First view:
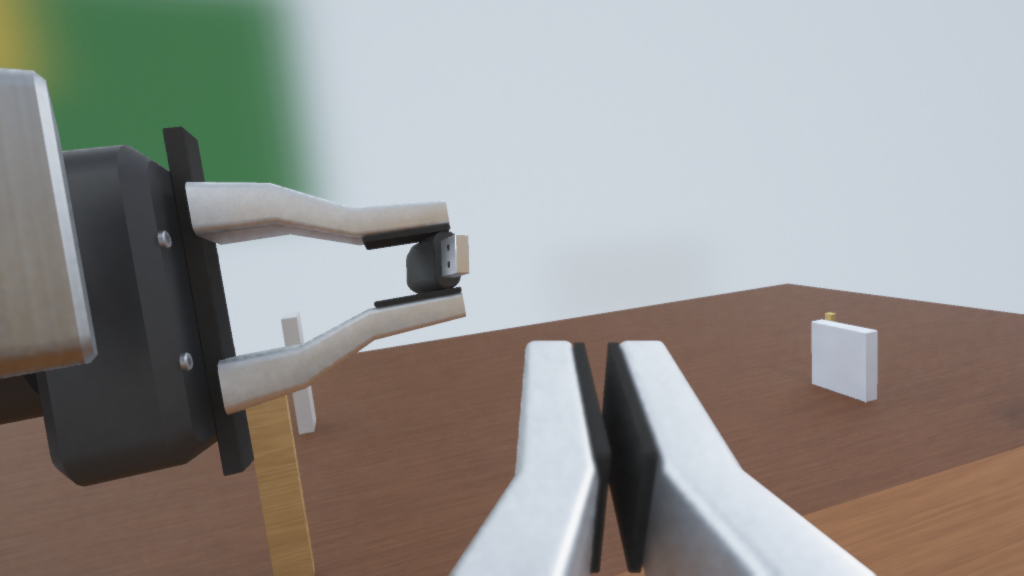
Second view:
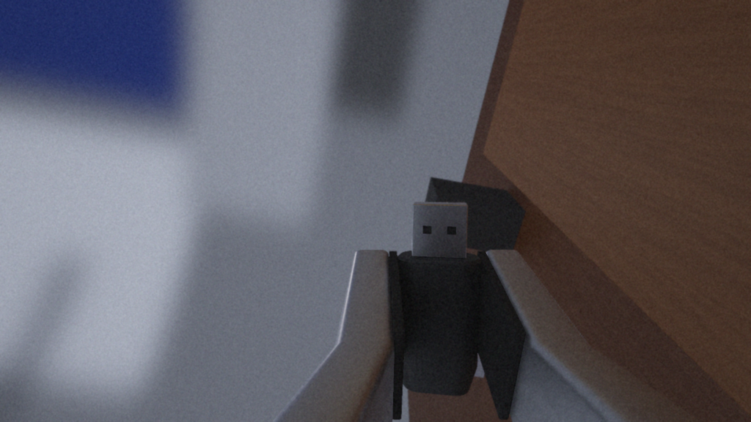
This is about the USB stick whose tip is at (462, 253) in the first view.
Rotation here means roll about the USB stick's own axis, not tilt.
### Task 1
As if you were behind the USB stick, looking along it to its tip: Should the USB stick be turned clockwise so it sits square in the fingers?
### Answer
yes
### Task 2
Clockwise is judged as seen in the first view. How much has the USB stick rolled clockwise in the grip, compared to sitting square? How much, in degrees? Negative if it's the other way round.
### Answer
9
